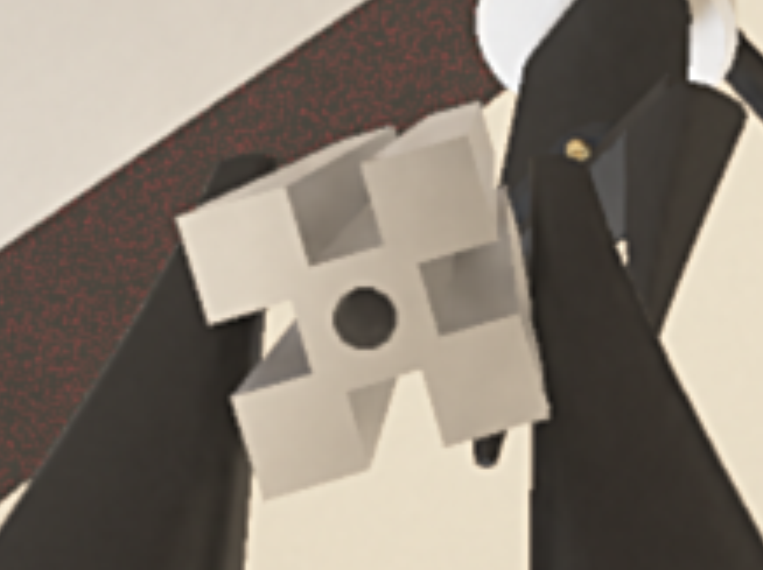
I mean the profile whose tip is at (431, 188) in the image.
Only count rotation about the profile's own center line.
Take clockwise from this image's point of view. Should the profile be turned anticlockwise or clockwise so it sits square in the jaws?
clockwise
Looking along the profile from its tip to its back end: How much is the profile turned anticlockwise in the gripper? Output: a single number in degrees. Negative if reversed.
-16
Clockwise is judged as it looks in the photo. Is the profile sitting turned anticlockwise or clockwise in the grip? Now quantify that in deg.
anticlockwise, 16 deg
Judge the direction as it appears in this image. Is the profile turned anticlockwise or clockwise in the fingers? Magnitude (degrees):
anticlockwise, 16 deg
